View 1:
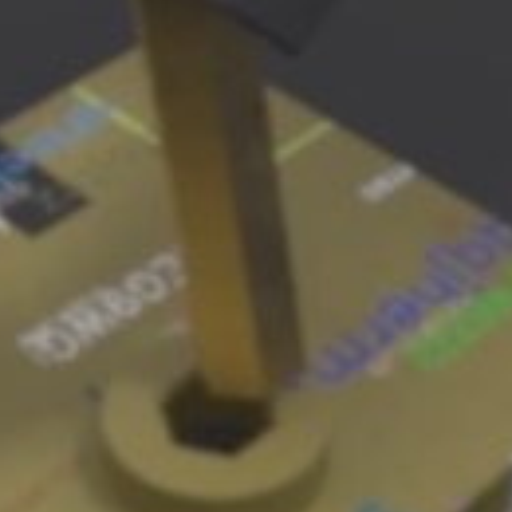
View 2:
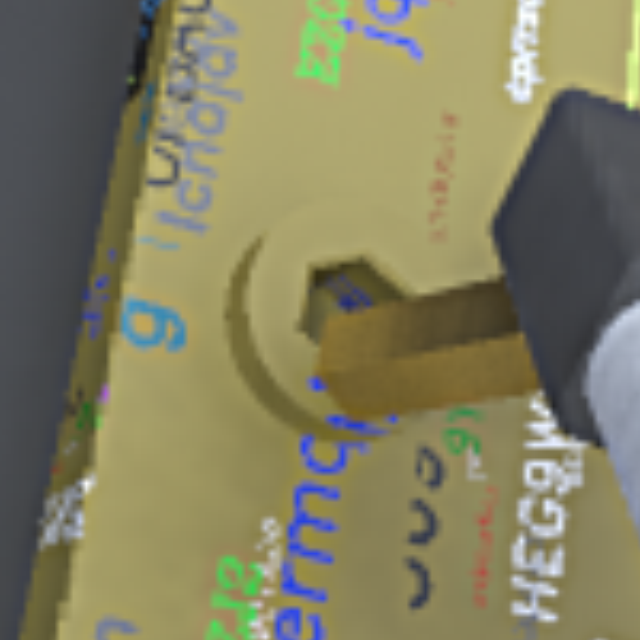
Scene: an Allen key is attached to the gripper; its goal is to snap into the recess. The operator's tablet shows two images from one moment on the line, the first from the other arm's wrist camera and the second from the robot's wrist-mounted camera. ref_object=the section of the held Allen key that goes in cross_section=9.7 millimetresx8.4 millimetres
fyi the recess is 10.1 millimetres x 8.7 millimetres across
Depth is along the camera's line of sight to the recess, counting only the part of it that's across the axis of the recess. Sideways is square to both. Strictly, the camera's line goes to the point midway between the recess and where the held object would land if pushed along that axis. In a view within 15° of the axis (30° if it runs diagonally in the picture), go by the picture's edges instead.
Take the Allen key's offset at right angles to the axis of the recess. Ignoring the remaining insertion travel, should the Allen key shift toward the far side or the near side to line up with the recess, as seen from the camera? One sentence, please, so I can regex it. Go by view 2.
It should shift toward the far side.
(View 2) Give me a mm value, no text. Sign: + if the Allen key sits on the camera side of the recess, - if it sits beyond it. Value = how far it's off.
3.0
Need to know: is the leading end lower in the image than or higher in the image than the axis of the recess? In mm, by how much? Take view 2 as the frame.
Lower, 3.6 mm
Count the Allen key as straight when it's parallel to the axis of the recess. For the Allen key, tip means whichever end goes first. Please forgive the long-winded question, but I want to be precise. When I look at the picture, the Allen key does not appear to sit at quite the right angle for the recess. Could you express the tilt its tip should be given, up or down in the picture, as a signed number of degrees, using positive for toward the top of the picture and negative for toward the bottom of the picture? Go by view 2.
-9.8°
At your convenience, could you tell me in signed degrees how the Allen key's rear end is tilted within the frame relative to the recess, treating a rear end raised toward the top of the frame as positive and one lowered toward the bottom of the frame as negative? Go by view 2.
-9.8°
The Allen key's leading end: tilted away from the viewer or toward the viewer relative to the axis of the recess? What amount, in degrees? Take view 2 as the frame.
Toward, 9.4°
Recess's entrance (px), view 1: [216, 410]
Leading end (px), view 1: [253, 372]
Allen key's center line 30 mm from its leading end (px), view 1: [200, 55]
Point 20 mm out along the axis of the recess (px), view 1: [219, 230]
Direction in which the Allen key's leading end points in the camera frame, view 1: [0.14, 0.84, 0.53]
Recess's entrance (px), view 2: [359, 312]
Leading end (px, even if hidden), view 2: [358, 366]
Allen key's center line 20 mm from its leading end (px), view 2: [512, 335]
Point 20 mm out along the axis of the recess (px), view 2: [454, 254]
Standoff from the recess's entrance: 1.0 mm
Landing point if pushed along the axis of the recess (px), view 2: [354, 368]
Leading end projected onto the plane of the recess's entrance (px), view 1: [253, 381]
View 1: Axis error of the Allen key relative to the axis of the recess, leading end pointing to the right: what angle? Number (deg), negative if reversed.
+9.2
